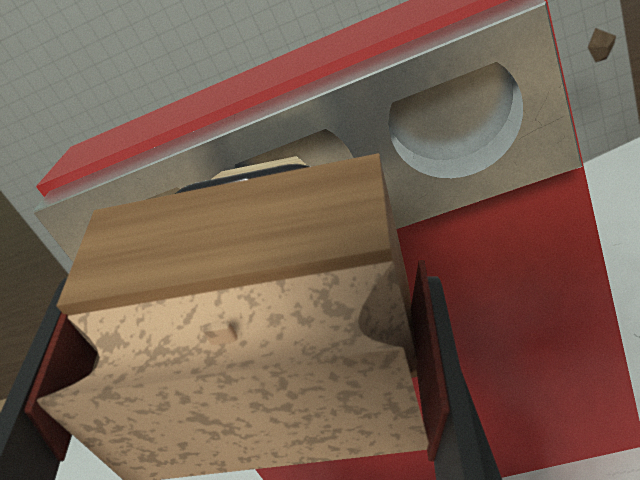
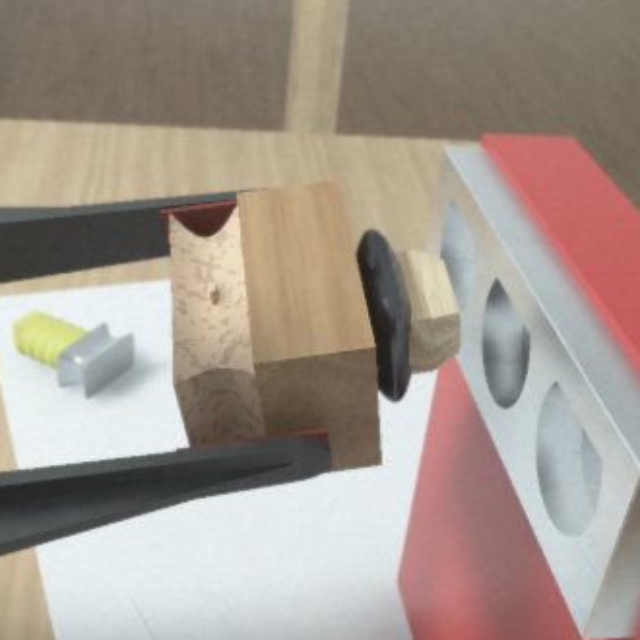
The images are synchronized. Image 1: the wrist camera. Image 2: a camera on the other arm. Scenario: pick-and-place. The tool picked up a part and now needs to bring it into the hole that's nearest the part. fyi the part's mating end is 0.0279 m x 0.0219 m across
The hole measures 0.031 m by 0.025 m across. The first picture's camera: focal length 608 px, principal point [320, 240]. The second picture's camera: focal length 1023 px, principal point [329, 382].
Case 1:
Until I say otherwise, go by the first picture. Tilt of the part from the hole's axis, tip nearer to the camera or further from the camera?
nearer

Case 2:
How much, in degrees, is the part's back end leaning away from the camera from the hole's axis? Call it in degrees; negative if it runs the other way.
10.7

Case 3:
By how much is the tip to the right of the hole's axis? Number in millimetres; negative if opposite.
-6.5

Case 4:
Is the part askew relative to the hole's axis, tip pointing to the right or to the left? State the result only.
left

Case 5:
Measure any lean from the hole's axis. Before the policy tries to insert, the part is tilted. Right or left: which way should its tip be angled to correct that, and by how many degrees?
Right, 3.9 degrees

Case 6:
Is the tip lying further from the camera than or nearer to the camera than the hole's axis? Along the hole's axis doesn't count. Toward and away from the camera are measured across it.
nearer

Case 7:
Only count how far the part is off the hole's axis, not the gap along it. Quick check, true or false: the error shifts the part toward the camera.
True

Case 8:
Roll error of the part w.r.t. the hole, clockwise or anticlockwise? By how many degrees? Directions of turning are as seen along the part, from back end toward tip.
9.6° clockwise
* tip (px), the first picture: [266, 184]
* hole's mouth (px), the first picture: [295, 179]
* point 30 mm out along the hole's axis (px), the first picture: [286, 246]
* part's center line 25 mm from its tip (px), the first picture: [259, 265]
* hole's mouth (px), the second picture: [504, 340]
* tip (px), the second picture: [450, 306]
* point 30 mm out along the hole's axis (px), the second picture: [375, 340]
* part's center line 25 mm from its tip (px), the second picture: [339, 321]
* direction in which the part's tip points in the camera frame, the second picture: [0.99, -0.14, 0.03]
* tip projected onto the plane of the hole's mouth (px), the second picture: [507, 306]
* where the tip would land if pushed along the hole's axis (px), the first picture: [272, 158]

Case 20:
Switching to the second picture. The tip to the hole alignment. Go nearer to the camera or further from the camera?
further

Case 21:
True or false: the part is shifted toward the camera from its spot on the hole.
True

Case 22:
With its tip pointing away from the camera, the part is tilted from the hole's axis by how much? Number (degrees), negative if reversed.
-8.4

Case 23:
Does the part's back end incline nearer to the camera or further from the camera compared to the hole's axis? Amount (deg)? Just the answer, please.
8.4° further
